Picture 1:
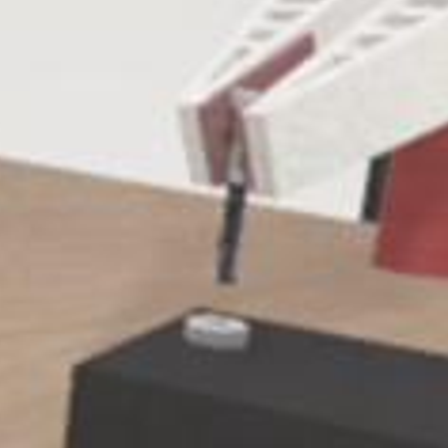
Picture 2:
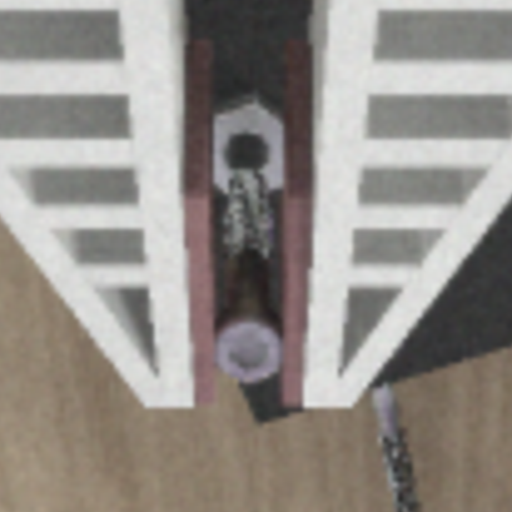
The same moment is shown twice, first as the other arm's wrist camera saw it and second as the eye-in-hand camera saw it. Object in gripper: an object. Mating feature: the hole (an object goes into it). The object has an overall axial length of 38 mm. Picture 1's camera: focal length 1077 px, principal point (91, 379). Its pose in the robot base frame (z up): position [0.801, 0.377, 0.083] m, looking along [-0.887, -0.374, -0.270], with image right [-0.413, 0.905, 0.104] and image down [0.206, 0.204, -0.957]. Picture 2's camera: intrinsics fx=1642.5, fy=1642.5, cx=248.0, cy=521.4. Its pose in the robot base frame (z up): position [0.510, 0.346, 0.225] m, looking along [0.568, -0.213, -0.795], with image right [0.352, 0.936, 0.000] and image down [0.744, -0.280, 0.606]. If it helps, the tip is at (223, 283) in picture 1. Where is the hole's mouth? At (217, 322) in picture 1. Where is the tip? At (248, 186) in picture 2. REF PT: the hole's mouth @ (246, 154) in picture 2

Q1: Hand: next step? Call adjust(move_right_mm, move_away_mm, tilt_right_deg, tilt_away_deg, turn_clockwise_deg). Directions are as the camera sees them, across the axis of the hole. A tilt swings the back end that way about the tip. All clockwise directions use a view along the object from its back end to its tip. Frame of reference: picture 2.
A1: adjust(-0.3, -0.2, 0, 0, 0)

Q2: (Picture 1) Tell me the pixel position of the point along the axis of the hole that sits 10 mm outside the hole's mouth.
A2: (224, 274)

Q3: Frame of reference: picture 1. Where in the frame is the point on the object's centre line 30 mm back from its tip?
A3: (244, 133)

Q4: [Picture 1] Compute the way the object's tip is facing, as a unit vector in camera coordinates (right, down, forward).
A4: [-0.11, 0.96, 0.27]

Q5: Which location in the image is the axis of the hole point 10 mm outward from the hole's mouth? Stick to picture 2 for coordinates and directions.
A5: (246, 191)

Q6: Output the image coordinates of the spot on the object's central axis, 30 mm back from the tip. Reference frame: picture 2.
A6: (248, 312)

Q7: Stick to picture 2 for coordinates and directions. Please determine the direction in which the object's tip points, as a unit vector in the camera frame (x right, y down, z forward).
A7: [0.00, -0.60, 0.80]

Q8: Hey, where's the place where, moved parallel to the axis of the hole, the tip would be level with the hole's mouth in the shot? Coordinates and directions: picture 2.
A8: (248, 156)

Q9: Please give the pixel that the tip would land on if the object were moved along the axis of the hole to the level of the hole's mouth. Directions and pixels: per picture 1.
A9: (217, 322)
